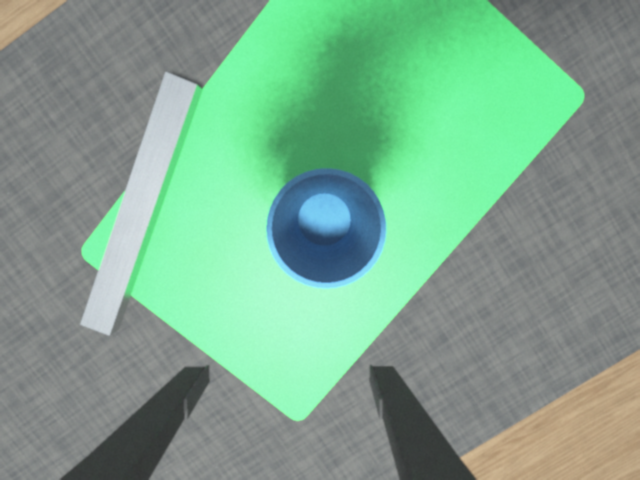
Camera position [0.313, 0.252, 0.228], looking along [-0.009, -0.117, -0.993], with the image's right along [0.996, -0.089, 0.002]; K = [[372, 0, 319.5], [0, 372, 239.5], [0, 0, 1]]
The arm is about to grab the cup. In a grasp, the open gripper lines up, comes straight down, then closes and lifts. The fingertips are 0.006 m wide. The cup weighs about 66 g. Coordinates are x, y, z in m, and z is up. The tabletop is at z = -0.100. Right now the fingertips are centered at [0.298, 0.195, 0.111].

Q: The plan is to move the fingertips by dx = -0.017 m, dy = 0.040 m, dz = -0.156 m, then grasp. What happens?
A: It's held firmly, and lifts cleanly.
